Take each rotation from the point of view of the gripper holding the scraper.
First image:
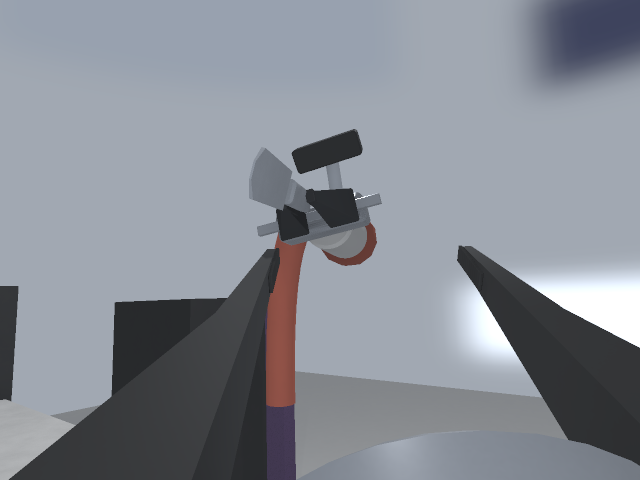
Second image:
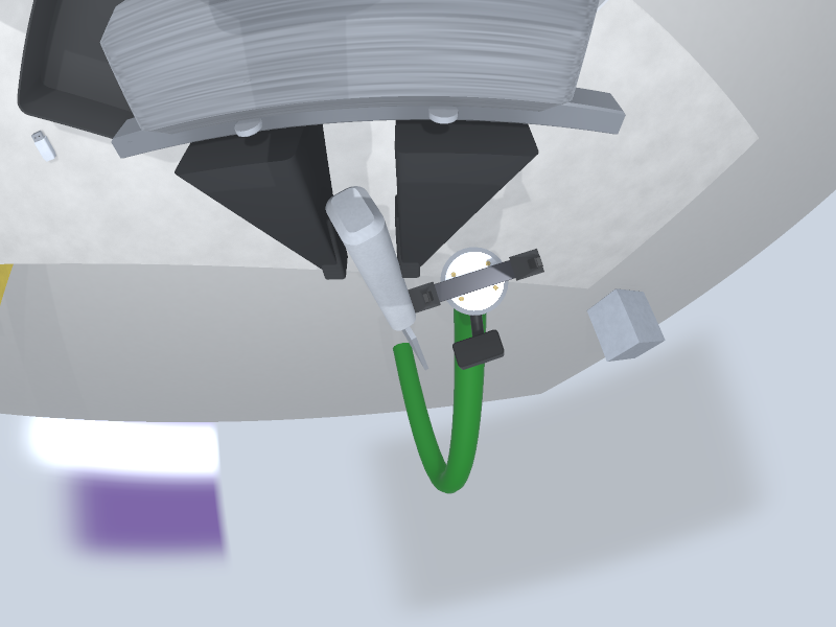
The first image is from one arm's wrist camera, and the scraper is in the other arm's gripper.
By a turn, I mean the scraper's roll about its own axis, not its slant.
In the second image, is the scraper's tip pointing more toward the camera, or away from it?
away
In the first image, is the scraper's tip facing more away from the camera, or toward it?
toward
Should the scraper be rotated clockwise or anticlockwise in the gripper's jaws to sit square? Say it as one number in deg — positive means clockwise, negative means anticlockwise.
28
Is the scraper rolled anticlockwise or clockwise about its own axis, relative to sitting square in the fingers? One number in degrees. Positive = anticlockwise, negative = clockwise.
28
